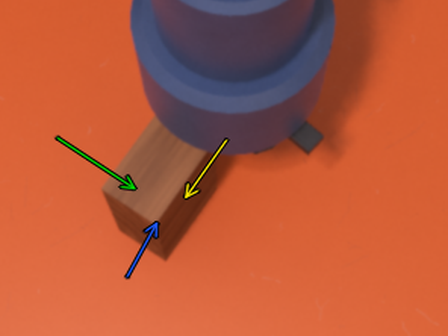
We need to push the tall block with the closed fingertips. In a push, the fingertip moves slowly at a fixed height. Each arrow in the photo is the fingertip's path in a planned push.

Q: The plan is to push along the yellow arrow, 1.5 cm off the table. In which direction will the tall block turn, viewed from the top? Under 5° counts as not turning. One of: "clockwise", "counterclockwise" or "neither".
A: clockwise

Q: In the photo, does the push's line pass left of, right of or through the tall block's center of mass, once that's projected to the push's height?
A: Right of it

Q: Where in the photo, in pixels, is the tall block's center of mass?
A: (164, 188)

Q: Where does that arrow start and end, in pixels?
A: From (226, 140) to (186, 197)
